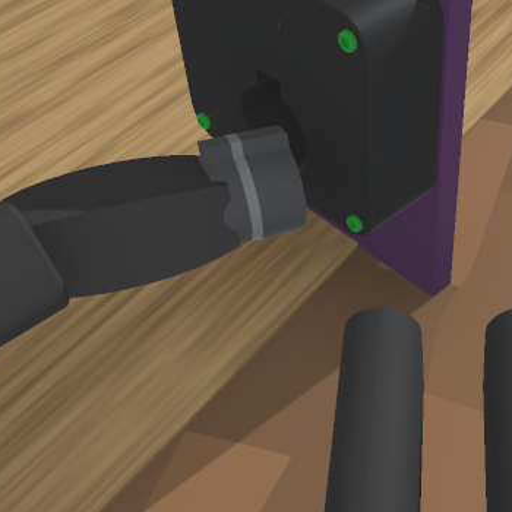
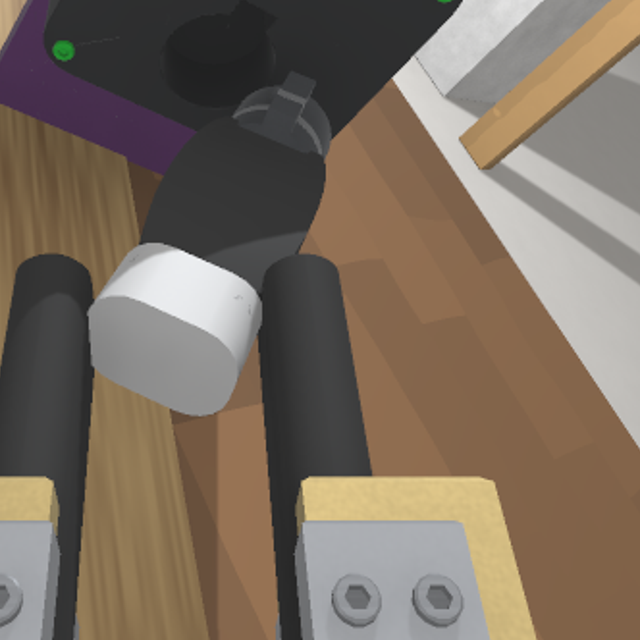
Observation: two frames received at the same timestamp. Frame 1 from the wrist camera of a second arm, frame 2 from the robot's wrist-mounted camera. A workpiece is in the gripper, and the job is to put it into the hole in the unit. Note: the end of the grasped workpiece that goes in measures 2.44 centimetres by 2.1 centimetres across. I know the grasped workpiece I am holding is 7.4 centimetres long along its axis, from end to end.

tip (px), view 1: (292, 184)
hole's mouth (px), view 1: (272, 128)
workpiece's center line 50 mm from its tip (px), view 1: (67, 235)
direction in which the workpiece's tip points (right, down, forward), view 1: [0.90, -0.26, 0.35]
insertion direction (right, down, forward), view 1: [0.66, -0.52, 0.54]
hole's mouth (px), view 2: (218, 63)
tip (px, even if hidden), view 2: (282, 130)
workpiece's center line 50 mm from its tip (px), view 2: (210, 261)
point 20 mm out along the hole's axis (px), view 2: (221, 126)
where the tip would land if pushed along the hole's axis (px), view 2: (279, 103)
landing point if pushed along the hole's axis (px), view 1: (321, 166)
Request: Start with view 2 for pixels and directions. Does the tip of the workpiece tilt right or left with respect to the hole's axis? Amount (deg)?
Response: right, 18°
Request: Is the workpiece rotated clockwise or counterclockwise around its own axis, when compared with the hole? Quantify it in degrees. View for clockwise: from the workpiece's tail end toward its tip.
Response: counterclockwise, 18°
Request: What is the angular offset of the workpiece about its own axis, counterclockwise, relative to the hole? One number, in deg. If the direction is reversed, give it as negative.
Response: 18
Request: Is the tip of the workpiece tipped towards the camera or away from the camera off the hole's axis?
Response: away
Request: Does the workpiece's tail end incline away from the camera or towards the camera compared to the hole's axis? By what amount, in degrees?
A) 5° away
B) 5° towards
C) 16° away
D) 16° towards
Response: D
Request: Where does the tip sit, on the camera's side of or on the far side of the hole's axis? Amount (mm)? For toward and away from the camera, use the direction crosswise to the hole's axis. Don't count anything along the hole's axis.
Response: far side, 12.3 mm
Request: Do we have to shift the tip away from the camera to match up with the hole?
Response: no
